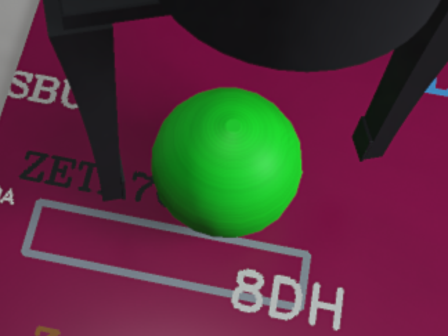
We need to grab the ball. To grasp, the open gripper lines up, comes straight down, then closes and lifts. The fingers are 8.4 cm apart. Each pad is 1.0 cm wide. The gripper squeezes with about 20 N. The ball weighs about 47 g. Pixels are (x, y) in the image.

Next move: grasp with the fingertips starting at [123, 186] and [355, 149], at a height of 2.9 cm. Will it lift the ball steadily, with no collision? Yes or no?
Yes
